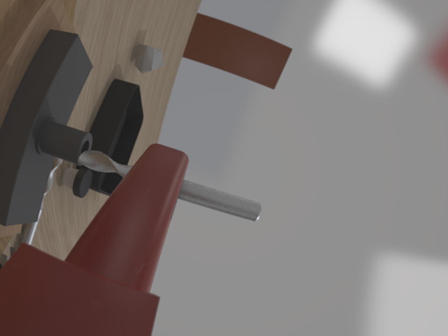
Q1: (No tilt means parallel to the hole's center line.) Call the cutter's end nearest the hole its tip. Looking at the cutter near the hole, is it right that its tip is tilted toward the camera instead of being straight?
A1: No
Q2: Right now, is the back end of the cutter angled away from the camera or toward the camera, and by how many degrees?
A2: Toward the camera, 3 degrees
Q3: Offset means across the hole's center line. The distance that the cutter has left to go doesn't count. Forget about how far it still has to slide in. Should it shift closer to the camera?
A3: No
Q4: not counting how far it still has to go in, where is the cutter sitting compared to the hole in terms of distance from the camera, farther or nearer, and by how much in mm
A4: nearer, 6.2 mm
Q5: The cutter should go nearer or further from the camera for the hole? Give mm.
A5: Further, 6.2 mm.
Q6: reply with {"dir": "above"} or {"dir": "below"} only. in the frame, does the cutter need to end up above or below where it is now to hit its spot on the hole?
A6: {"dir": "above"}
